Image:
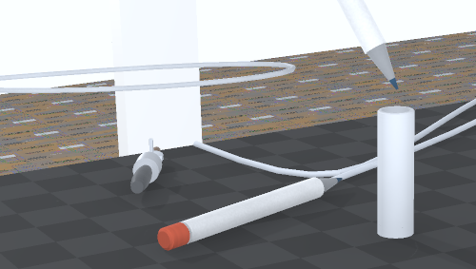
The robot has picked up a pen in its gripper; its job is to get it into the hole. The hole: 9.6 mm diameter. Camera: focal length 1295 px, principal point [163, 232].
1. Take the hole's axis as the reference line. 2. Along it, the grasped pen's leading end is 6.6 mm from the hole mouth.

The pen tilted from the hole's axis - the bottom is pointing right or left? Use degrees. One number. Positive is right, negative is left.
27.5

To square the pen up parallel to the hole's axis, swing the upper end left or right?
Right

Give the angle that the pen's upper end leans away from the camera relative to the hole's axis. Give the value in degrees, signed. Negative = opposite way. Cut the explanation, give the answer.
17.2

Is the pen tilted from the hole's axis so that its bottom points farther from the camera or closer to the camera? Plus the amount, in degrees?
Closer, 17.2°

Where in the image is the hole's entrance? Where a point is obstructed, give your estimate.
[395, 109]

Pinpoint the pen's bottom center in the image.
[397, 89]

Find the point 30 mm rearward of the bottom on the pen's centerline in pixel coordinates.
[355, 10]

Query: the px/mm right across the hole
3.1

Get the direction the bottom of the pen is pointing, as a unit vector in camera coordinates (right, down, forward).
[0.45, 0.89, -0.08]

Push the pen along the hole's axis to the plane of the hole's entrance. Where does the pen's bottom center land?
[397, 108]

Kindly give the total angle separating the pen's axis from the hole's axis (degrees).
32.1°
